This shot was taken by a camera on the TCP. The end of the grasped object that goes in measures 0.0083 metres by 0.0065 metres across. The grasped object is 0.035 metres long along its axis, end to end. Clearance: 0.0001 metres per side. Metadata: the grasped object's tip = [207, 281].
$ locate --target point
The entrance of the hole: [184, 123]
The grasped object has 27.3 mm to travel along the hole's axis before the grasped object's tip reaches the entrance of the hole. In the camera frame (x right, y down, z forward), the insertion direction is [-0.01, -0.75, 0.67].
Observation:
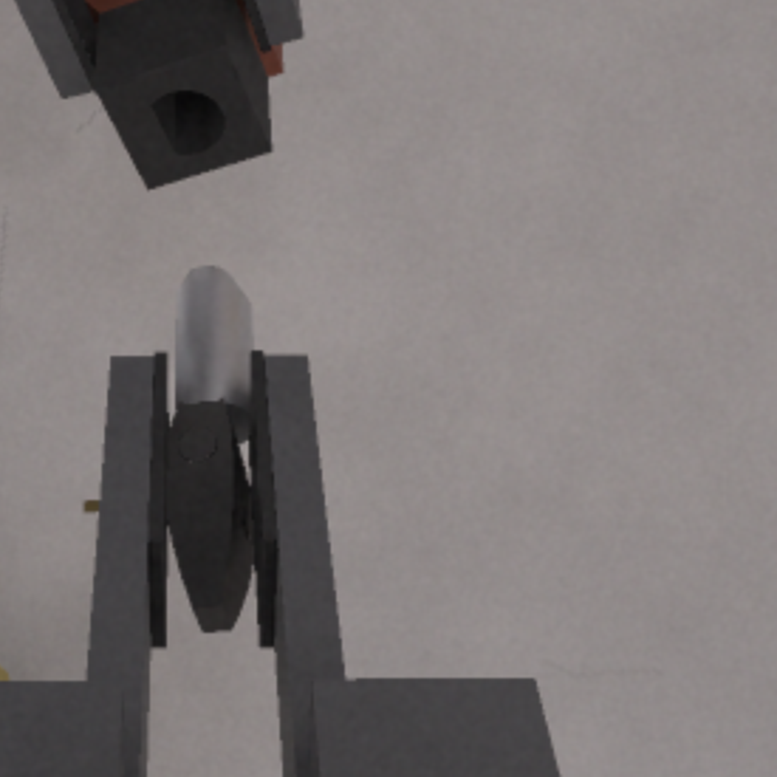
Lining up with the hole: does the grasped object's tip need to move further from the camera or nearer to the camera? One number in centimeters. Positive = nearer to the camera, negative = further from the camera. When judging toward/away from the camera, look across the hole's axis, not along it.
-0.23

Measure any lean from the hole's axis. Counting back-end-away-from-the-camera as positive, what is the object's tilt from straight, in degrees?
9 degrees

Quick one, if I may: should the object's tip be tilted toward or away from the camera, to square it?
Away

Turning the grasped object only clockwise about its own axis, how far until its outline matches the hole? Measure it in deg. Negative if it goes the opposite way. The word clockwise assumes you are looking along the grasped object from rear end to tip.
-10

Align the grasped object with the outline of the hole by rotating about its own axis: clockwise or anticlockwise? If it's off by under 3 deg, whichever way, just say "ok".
Anticlockwise

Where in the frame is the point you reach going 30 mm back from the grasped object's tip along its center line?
[211, 564]

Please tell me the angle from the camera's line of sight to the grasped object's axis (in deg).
52 deg

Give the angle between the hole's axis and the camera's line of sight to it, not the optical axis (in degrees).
37 deg

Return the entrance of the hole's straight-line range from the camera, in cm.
17.3 cm

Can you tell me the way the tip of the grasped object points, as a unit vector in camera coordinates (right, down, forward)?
[-0.01, -0.85, 0.53]

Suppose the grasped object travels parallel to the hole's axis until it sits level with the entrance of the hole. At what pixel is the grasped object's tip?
[205, 105]
